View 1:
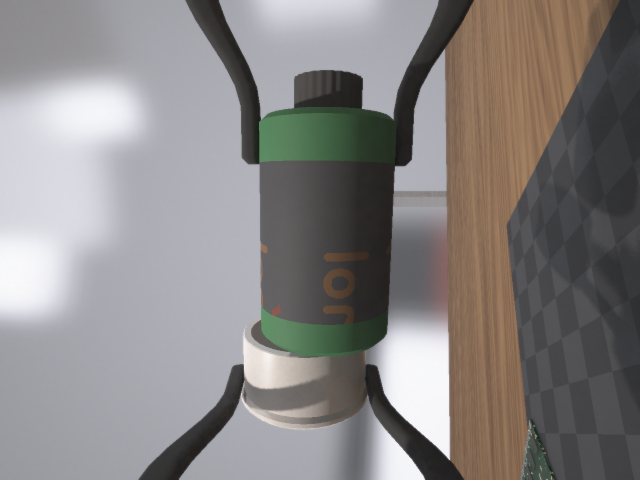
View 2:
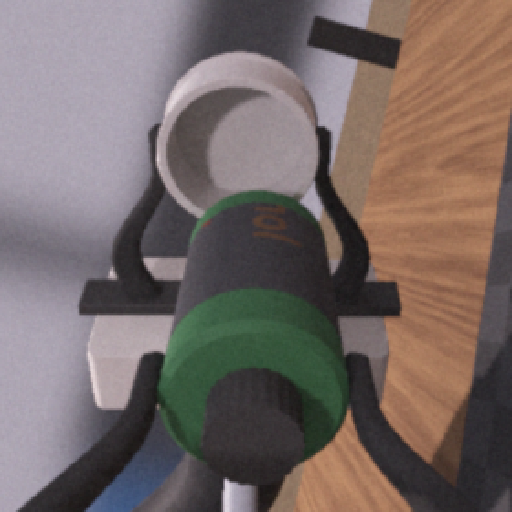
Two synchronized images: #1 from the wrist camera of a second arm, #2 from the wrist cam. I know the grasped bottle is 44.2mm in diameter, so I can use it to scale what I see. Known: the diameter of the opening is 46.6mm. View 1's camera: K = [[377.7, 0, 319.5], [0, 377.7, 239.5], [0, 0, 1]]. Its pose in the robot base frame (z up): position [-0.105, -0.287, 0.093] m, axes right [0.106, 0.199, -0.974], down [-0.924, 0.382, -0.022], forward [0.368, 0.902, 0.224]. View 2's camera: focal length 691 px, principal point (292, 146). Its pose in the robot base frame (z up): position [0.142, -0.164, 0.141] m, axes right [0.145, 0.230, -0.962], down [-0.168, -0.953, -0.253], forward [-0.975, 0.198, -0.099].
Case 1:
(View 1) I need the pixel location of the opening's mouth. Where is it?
(305, 328)
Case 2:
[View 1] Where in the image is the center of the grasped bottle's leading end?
(324, 330)
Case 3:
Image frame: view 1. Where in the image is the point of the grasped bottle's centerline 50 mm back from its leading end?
(326, 188)
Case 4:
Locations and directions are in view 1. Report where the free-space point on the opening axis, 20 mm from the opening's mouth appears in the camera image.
(305, 284)
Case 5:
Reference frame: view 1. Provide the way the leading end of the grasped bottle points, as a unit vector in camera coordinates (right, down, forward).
[-0.01, 0.99, 0.16]
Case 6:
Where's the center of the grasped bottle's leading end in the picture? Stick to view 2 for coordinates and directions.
(258, 249)
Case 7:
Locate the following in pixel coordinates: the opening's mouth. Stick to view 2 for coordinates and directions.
(238, 155)
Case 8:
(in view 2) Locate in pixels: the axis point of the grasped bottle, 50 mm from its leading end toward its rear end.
(255, 344)
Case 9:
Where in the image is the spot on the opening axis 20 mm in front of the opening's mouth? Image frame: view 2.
(235, 180)
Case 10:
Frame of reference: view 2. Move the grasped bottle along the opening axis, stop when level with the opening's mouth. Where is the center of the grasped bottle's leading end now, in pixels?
(259, 233)
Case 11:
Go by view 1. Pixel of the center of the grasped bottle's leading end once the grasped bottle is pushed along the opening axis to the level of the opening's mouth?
(323, 359)
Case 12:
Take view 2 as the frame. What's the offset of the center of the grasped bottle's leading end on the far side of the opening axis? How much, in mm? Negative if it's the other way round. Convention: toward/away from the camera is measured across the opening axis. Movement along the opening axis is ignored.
28
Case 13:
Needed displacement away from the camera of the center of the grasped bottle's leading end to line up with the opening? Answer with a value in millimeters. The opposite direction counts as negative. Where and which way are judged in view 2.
-28
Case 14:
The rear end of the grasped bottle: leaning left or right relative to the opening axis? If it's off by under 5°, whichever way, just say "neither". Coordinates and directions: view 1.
neither
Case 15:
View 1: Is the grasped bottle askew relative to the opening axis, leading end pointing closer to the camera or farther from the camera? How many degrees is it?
0°
